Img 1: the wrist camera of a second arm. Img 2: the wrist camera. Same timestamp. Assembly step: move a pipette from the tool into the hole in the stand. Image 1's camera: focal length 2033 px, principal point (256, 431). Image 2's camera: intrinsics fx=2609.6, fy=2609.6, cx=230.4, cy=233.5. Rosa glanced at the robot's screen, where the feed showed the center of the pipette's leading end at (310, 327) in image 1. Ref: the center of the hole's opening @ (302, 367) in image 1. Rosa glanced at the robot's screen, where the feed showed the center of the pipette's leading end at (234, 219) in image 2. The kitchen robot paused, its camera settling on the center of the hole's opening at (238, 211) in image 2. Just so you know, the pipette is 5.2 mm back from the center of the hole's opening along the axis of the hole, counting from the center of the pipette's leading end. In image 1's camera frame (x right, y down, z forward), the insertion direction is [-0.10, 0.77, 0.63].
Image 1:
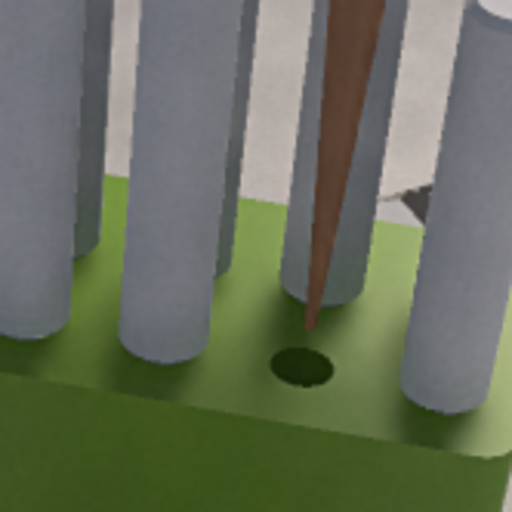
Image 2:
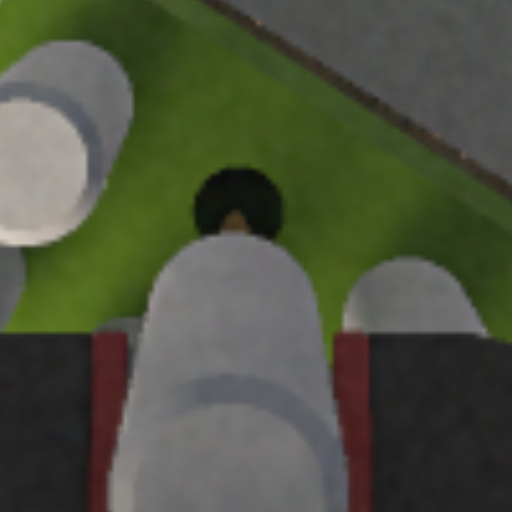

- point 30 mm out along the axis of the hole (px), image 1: (335, 127)
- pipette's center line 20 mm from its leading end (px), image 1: (333, 167)
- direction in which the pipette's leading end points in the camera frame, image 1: [-0.10, 0.77, 0.63]
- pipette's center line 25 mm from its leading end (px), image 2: (233, 267)
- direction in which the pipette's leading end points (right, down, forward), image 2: [0.00, -0.13, 0.99]
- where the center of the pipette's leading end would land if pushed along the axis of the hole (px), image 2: (234, 211)
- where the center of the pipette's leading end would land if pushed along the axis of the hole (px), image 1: (304, 366)

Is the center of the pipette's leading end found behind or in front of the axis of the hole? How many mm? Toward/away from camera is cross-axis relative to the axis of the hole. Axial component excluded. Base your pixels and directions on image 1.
0.1 mm behind

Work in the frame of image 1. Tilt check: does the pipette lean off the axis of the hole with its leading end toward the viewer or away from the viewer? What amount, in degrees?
0°

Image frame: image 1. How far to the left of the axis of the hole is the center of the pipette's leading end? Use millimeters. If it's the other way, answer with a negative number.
-0.3
